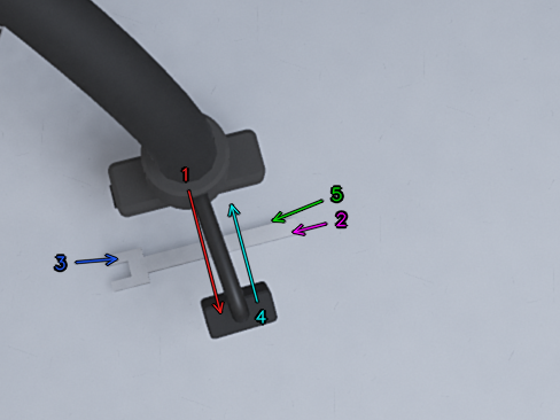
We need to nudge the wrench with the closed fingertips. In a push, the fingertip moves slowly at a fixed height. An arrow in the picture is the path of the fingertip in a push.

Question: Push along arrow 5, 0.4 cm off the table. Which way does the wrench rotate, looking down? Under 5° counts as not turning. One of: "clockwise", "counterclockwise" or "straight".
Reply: straight
